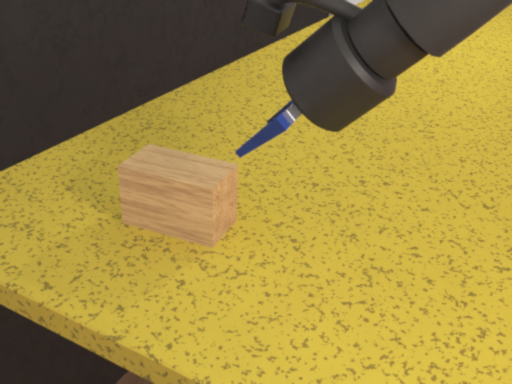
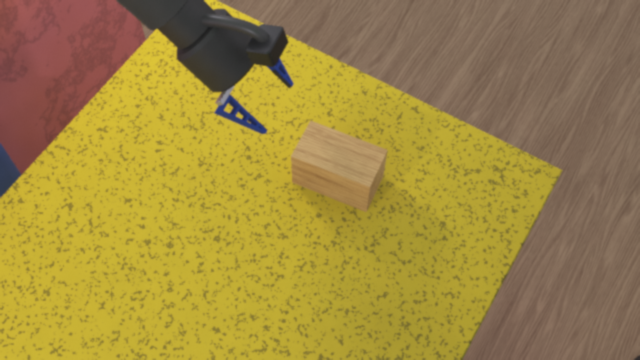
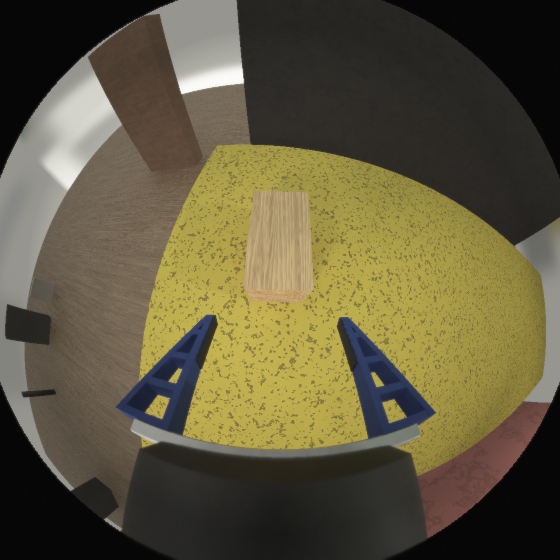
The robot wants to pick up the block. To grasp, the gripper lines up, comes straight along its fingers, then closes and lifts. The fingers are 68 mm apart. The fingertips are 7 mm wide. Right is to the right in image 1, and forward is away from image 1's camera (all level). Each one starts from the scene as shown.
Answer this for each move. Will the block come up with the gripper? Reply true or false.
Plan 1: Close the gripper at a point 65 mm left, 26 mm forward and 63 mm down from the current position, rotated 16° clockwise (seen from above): false
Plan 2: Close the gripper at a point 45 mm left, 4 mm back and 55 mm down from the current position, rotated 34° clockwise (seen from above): false
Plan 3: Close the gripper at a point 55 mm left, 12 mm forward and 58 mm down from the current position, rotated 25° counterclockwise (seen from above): false
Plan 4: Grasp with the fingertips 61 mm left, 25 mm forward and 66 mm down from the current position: true
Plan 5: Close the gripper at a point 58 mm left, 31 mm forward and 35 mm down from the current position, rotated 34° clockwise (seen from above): false
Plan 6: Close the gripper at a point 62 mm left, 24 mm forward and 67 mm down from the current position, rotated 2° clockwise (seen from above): true
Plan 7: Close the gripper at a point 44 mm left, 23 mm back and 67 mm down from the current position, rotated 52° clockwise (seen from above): false
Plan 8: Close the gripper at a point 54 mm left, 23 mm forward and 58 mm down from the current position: true
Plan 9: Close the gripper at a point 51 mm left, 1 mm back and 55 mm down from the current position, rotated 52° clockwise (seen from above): false
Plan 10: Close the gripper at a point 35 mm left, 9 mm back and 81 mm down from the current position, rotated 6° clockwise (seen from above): false
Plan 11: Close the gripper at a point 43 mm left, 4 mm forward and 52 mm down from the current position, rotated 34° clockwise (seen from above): false
